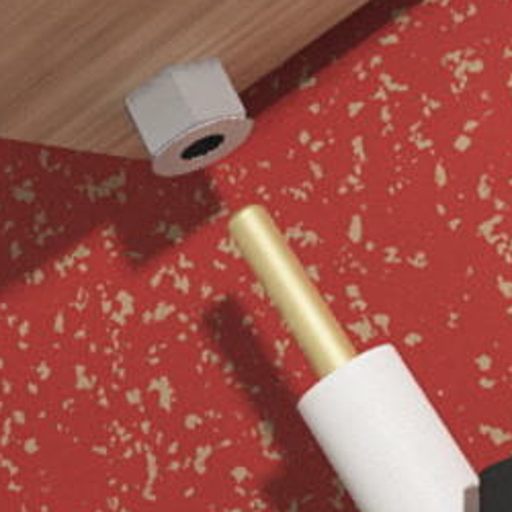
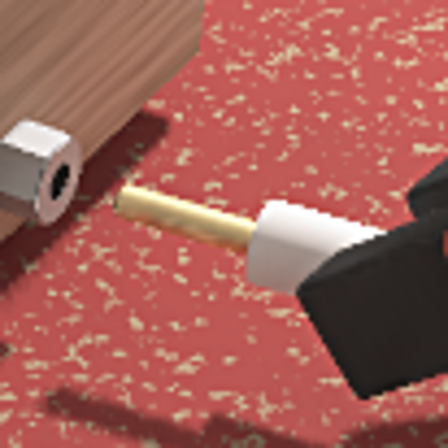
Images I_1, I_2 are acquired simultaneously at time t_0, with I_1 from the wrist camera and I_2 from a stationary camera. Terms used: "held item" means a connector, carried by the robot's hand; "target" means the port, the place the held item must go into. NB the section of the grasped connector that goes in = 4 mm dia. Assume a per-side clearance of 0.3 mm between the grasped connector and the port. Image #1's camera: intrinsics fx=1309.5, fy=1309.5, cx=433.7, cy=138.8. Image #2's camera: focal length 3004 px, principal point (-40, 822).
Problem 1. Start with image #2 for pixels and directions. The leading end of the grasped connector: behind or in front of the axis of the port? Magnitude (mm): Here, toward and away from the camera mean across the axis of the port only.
Behind, 0.4 mm
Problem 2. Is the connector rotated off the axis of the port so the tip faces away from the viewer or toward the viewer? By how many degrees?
Toward, 4 degrees
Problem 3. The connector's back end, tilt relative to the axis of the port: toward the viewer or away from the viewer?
Away
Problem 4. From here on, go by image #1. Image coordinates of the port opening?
(202, 146)
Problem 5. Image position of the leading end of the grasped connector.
(242, 213)
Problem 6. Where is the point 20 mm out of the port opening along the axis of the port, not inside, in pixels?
(297, 333)
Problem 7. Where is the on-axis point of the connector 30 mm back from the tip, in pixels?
(419, 495)
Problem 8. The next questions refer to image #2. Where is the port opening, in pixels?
(59, 181)
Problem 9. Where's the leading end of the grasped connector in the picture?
(118, 200)
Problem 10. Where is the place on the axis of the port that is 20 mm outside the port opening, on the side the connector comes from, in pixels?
(209, 235)
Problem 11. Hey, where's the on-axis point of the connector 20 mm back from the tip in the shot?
(277, 246)
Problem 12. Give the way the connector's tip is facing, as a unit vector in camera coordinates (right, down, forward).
[-0.90, -0.33, 0.30]
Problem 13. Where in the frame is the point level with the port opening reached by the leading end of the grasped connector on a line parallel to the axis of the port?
(61, 179)
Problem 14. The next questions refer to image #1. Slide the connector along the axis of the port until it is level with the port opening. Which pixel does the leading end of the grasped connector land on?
(206, 143)
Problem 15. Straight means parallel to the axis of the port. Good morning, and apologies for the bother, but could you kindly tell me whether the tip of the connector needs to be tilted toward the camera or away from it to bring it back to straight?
Toward
